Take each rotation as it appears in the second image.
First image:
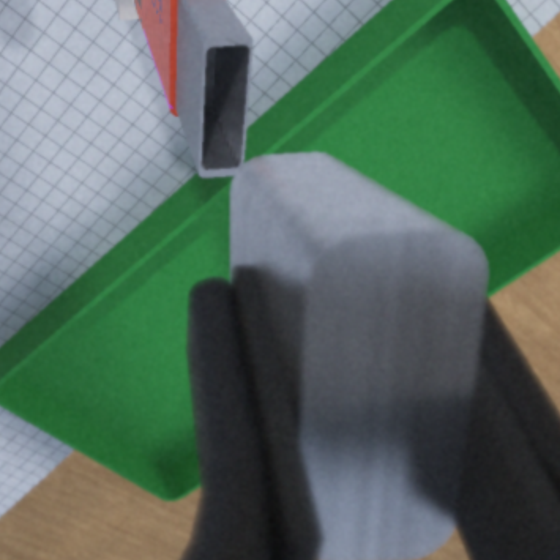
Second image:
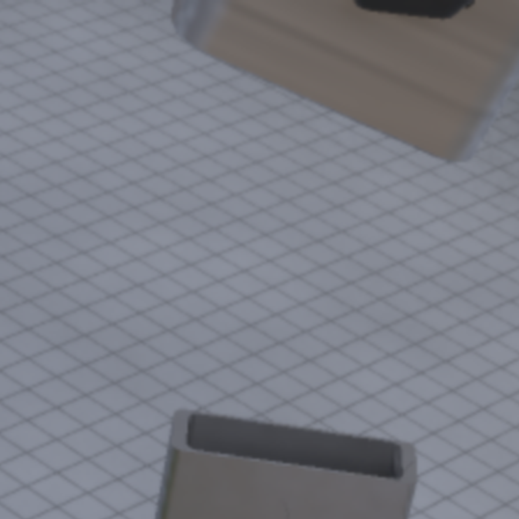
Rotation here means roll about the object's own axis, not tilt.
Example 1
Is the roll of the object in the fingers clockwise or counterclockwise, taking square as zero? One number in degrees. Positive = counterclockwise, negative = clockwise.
1
